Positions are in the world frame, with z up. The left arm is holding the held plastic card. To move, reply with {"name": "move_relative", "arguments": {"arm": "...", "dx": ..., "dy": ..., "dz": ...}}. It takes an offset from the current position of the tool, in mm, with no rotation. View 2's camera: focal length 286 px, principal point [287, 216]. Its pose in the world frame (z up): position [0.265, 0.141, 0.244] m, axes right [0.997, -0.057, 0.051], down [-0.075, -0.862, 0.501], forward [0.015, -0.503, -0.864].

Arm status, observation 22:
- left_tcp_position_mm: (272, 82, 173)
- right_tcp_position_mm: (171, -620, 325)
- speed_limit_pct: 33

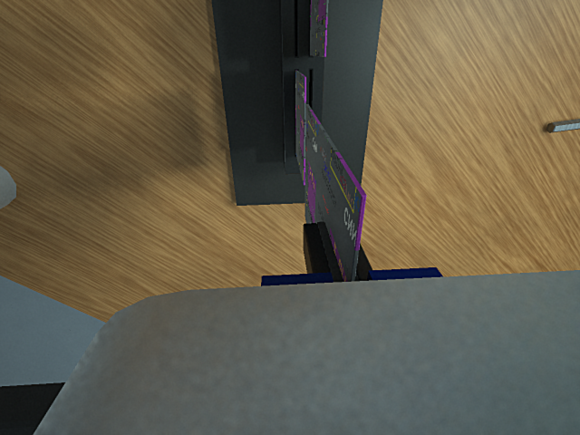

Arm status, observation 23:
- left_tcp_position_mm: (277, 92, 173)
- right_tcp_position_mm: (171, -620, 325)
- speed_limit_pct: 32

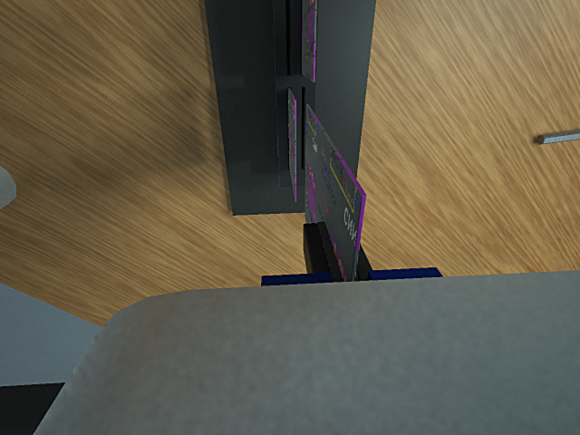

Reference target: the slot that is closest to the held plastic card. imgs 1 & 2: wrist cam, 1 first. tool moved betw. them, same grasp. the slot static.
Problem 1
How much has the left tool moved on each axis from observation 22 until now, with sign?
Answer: (5, 10, 0)

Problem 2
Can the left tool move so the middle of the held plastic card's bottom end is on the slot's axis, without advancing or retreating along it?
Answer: {"name": "move_relative", "arguments": {"arm": "left", "dx": 5, "dy": -1, "dz": 0}}

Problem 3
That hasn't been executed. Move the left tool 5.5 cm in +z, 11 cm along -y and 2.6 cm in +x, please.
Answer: {"name": "move_relative", "arguments": {"arm": "left", "dx": 26, "dy": -110, "dz": 55}}
